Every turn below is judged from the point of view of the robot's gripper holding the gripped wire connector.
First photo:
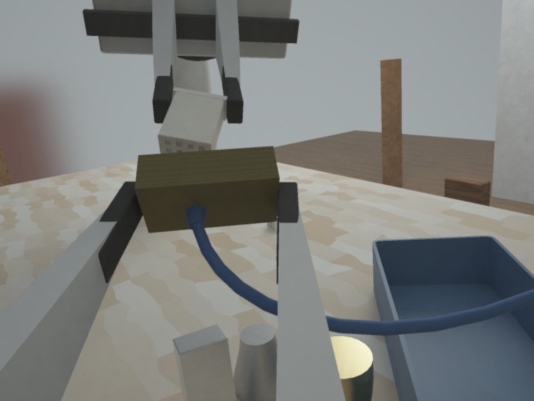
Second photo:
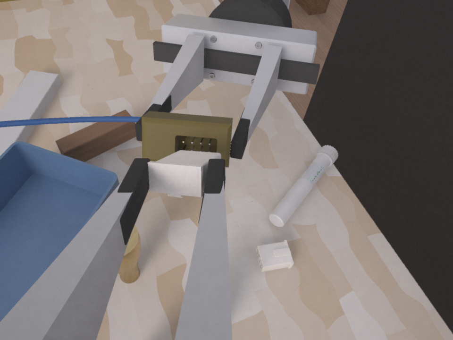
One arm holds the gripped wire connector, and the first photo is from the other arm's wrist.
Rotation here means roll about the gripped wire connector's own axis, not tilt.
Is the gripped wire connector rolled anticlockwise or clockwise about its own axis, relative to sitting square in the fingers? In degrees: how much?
Clockwise, 1°
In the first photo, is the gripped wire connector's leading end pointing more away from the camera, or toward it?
Toward
